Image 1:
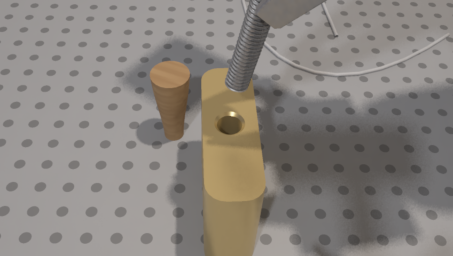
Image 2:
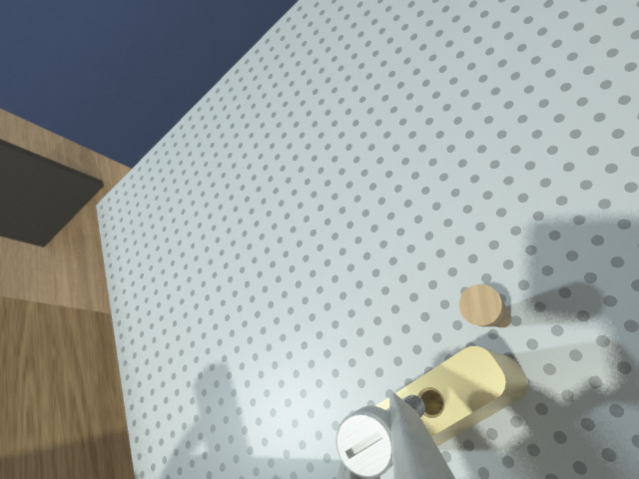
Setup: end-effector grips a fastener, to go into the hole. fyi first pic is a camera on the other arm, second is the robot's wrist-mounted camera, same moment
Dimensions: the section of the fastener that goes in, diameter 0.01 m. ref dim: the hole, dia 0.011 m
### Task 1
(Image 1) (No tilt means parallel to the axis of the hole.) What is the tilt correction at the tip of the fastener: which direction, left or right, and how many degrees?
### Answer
Right, 11°

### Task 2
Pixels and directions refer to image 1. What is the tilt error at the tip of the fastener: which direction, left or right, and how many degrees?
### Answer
Left, 11°

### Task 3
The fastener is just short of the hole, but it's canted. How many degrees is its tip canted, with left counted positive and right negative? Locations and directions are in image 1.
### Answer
+11°

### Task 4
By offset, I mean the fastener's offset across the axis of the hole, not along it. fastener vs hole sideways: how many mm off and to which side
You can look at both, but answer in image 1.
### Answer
1.6 mm, right

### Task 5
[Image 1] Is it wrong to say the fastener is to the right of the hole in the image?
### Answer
No

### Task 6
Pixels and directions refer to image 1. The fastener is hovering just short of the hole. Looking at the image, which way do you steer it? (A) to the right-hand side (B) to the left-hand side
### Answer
B

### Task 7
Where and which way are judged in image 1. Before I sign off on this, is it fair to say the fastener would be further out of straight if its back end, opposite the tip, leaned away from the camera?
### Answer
Yes

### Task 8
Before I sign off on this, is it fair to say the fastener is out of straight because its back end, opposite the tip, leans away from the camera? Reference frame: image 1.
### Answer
Yes

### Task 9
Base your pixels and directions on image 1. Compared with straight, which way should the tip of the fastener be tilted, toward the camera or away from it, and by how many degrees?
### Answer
Away from the camera, 3°
